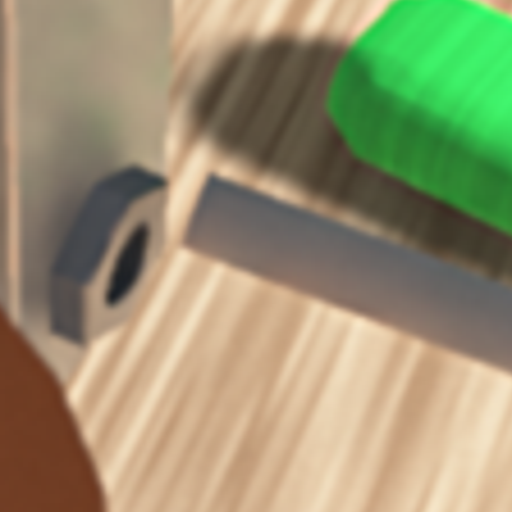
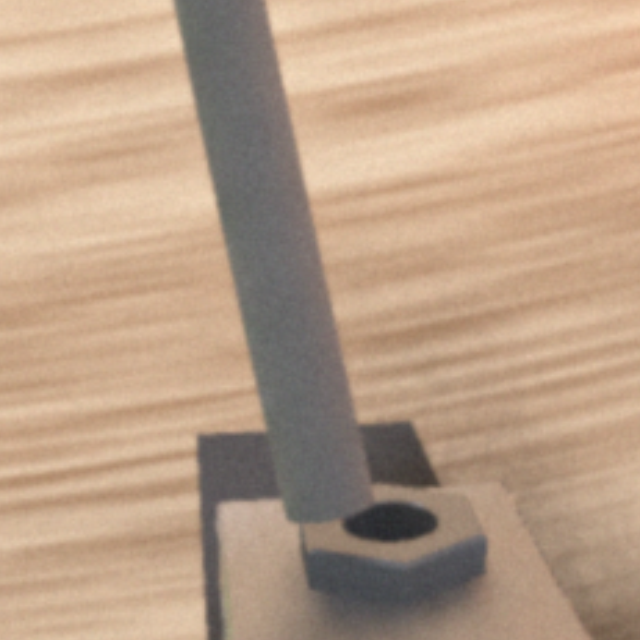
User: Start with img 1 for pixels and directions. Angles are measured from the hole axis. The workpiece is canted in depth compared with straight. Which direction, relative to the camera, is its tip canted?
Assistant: Toward the camera
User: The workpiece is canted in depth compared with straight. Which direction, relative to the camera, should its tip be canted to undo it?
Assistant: Away from the camera
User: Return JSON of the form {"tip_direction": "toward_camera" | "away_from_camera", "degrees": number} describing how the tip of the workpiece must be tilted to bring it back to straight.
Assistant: {"tip_direction": "away_from_camera", "degrees": 13}
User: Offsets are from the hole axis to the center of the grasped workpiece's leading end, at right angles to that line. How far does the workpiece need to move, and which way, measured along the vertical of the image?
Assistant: 6.5 mm toward the bottom
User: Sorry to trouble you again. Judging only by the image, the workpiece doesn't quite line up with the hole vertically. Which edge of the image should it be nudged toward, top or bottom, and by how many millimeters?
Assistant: Bottom, 6.5 mm
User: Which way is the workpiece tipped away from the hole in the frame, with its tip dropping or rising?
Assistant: dropping
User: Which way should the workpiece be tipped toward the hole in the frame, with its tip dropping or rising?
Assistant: rising
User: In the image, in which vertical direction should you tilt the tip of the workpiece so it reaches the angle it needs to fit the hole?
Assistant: Up
